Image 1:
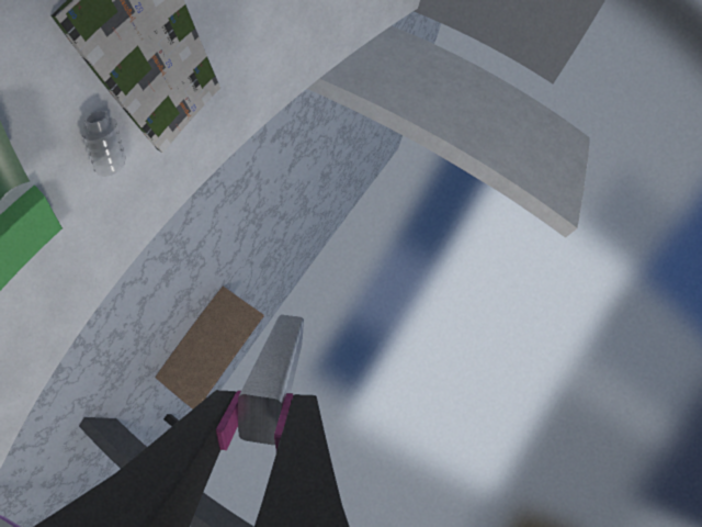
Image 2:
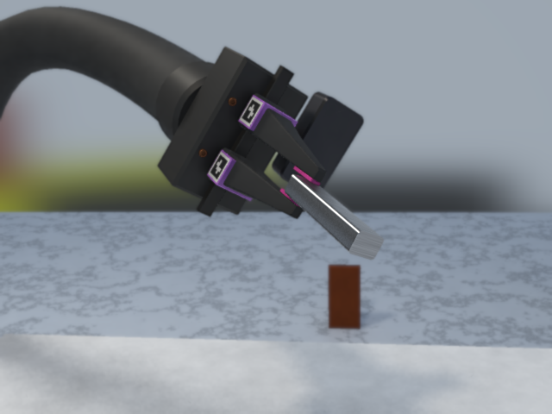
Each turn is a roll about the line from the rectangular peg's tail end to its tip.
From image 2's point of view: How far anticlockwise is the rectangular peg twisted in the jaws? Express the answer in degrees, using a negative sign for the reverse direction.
7
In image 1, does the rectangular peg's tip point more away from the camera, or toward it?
away
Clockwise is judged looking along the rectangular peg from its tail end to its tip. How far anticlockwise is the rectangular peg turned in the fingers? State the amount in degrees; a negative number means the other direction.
-7
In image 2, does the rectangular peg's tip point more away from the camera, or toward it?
toward
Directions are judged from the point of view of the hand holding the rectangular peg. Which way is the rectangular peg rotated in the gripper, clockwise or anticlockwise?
clockwise
